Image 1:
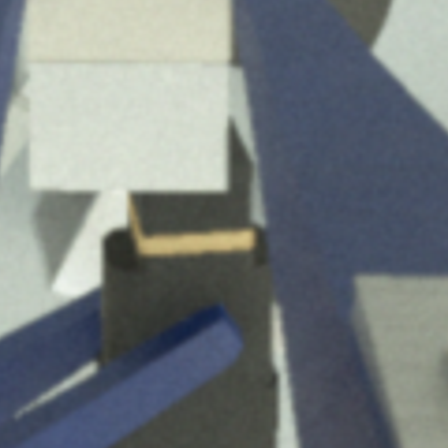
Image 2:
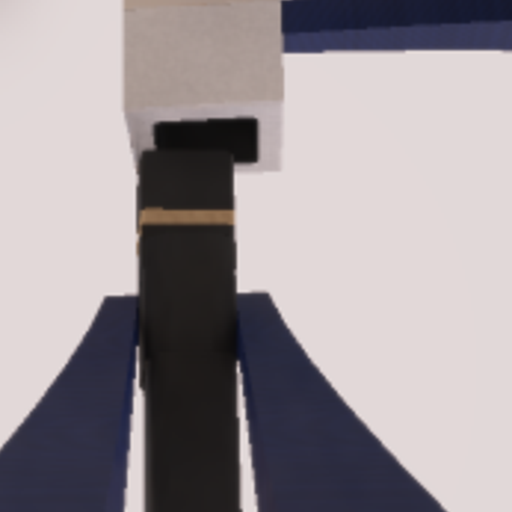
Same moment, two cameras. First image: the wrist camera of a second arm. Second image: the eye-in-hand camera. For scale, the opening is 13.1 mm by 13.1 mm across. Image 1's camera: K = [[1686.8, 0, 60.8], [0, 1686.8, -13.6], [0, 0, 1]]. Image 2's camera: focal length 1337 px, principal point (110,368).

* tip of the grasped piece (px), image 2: (183,168)
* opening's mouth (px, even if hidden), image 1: (127,150)
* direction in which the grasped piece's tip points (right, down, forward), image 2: [0.00, -0.96, 0.28]
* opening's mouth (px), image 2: (206,143)
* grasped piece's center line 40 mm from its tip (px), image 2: (189,468)
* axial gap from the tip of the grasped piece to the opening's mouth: 0.2 mm
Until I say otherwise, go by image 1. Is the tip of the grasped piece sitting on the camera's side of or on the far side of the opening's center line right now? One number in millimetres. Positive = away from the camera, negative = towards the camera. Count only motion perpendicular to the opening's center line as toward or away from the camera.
3.4
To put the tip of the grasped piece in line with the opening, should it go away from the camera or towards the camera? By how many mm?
towards, 3.4 mm
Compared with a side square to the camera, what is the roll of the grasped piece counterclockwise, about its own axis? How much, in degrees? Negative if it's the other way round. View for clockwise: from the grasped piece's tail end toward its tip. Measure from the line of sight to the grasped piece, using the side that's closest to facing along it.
-10
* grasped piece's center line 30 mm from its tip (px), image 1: (186,381)
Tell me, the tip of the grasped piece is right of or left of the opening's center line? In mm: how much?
right, 6.4 mm
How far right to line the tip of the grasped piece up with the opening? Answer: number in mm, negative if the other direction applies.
-6.4
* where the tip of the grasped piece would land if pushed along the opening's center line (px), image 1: (188,137)
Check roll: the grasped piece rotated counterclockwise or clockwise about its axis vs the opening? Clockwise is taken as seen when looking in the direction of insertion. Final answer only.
clockwise
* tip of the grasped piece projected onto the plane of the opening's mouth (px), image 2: (183,167)
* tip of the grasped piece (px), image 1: (188,139)
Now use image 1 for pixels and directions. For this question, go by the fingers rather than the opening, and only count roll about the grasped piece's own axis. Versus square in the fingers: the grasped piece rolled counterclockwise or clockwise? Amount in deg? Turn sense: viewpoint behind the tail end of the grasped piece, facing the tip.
clockwise, 5 degrees
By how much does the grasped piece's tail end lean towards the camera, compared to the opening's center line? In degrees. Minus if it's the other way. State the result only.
0
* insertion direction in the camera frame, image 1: [-0.01, -0.94, -0.34]
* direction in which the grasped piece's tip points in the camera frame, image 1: [-0.02, -0.94, -0.34]
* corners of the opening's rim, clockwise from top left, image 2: (150,122), (258,116), (259,163), (158,168)
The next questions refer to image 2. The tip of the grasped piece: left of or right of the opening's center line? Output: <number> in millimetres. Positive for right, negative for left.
-3.1
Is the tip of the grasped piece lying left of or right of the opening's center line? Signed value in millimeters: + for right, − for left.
-3.1
